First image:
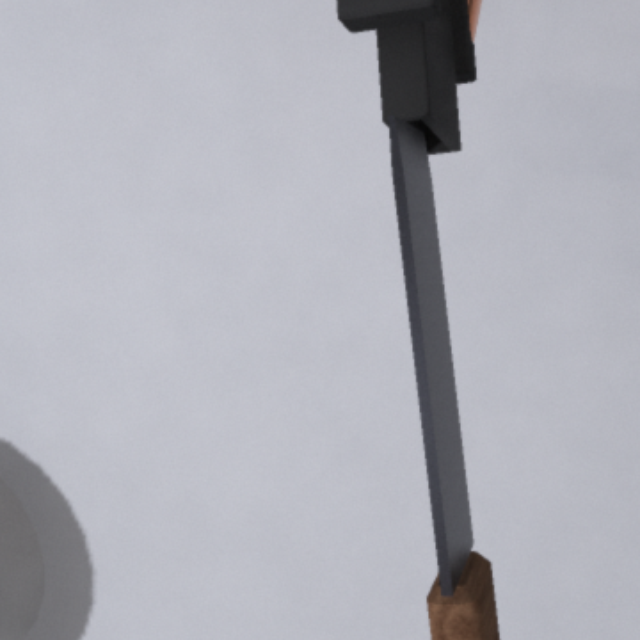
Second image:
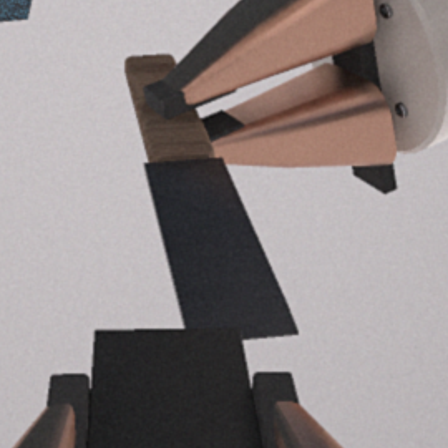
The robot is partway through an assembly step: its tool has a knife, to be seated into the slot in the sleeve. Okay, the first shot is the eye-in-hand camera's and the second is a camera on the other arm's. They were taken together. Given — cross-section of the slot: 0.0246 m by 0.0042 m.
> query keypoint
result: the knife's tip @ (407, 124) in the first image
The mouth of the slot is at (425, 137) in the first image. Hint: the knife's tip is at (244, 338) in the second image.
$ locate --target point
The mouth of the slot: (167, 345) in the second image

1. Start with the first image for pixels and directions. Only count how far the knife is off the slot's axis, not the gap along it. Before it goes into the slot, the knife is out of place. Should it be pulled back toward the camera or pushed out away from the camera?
Pushed out

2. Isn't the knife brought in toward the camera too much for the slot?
Yes

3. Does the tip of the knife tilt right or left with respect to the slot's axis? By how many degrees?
2° left

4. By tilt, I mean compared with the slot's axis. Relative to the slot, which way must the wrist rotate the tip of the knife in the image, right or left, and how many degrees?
Right, 2 degrees

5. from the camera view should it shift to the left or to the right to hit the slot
to the right

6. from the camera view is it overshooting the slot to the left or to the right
to the left

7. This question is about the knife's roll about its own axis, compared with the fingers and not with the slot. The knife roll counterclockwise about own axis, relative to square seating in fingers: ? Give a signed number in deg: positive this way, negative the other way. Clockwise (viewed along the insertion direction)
12

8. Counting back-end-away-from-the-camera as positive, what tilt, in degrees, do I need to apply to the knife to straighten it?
-6 degrees

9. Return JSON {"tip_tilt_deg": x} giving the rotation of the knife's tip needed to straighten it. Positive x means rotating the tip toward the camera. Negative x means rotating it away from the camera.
{"tip_tilt_deg": -6}

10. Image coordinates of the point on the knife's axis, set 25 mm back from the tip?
(425, 282)

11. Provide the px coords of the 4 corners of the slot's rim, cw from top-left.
(396, 122), (421, 119), (450, 150), (428, 152)

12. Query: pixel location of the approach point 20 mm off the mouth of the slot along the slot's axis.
(433, 251)

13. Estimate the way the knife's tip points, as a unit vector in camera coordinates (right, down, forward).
[-0.12, -0.99, -0.03]

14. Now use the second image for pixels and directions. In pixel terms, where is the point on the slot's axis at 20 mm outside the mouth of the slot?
(163, 282)

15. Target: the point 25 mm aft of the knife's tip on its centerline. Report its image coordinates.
(217, 261)

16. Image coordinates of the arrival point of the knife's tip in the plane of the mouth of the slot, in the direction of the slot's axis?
(245, 343)

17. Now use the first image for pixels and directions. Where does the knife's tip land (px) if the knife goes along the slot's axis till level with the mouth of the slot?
(406, 116)

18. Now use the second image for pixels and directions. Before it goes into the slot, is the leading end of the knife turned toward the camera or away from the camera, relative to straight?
away

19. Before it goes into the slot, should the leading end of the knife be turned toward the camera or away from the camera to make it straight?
toward
